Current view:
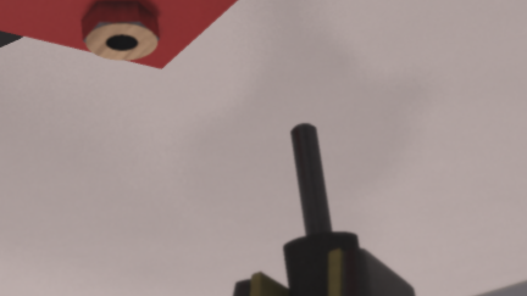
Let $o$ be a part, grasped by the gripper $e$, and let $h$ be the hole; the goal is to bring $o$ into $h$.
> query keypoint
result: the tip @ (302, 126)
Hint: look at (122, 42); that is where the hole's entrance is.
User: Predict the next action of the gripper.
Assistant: Shift the part 25 mm left and 2 mm to the near side. Then slide it straight in.
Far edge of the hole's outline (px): (124, 50)
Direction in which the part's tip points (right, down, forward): [-0.15, -0.97, 0.20]
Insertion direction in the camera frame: [-0.15, -0.97, 0.20]
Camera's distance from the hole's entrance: 11.8 cm
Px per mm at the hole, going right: 6.9
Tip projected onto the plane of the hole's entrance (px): (288, 33)
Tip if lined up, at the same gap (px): (131, 139)
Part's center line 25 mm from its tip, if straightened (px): (327, 289)
